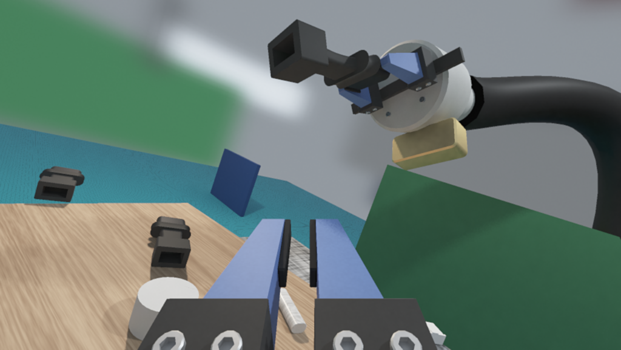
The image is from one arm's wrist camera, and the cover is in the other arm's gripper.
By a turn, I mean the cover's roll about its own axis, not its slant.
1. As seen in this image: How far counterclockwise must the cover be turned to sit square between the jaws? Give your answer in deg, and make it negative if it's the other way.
7
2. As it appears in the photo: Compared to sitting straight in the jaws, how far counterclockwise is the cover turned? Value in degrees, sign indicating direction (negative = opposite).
-7
